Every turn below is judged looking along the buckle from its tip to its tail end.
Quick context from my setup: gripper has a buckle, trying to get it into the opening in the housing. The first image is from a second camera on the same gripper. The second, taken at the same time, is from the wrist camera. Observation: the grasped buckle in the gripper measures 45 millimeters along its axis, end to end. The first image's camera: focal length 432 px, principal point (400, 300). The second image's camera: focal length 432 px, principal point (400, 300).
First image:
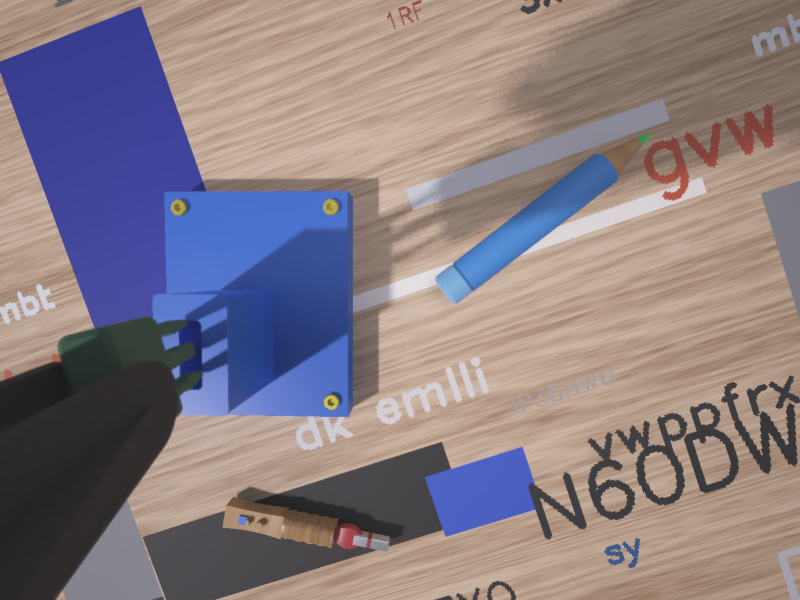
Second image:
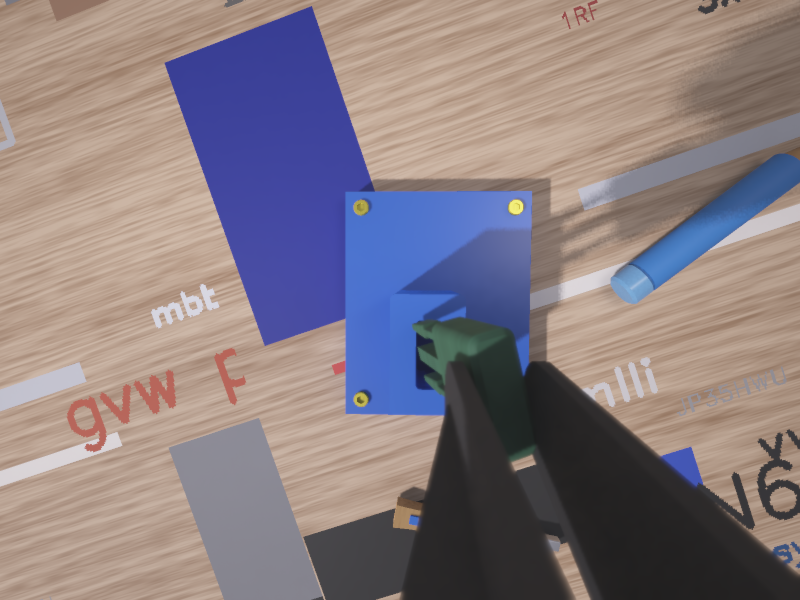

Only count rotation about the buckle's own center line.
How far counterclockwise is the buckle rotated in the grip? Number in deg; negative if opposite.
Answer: -14.2
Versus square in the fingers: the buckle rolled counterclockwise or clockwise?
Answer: clockwise
